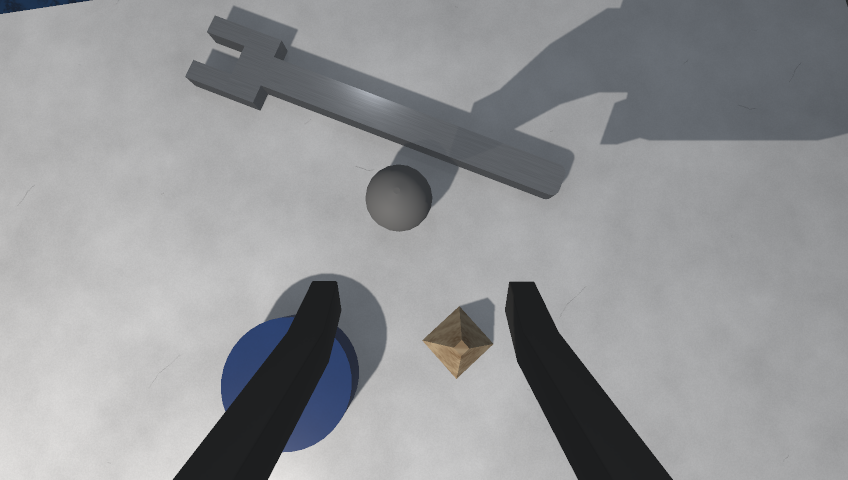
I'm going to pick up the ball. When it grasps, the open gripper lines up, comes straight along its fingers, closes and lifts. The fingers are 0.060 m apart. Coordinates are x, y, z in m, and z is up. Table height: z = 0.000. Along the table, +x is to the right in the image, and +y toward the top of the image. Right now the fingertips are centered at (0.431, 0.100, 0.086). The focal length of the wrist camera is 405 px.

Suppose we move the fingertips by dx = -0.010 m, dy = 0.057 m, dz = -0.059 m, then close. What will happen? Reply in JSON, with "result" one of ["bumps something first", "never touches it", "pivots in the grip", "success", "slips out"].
{"result": "success"}

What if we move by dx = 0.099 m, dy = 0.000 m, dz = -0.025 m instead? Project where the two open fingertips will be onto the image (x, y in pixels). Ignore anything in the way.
(587, 295) and (729, 295)

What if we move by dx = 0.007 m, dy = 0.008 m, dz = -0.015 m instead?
(364, 275) and (515, 275)

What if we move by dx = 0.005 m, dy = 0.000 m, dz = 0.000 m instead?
(353, 296) and (520, 296)

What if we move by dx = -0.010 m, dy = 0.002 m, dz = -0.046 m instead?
(337, 290) and (464, 290)

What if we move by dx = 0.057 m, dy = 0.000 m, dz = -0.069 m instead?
(474, 293) and (587, 293)

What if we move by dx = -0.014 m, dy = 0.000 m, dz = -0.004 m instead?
(302, 296) and (465, 296)

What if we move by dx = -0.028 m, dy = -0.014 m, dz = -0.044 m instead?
(296, 324) and (426, 324)

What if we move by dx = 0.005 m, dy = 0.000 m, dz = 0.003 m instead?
(351, 296) and (521, 296)
